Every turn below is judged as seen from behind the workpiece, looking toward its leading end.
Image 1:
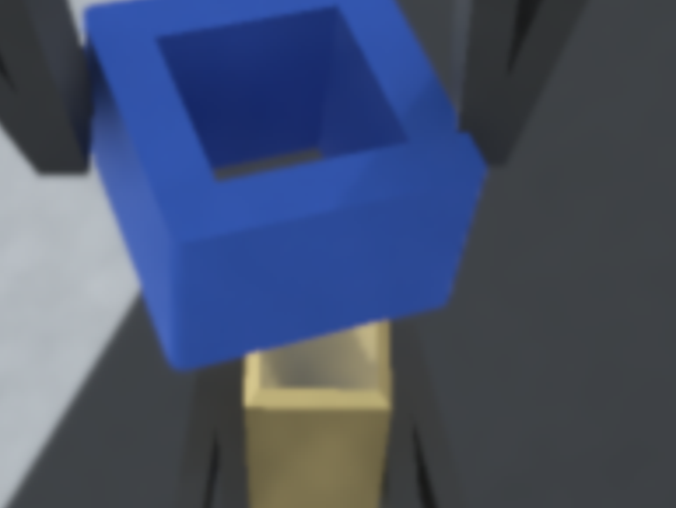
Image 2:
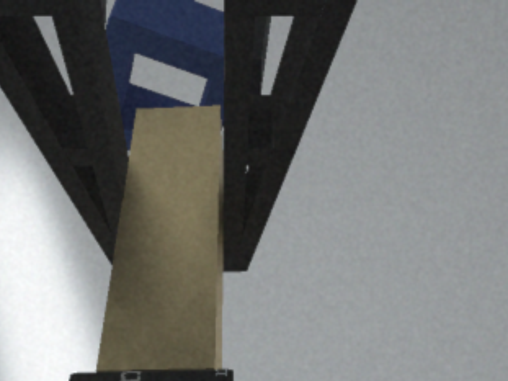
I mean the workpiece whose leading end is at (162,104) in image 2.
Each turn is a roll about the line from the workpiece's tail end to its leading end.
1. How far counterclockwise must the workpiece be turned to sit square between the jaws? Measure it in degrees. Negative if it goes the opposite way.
-20
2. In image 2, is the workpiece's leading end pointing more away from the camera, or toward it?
Toward
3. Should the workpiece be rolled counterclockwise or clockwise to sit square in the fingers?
Clockwise
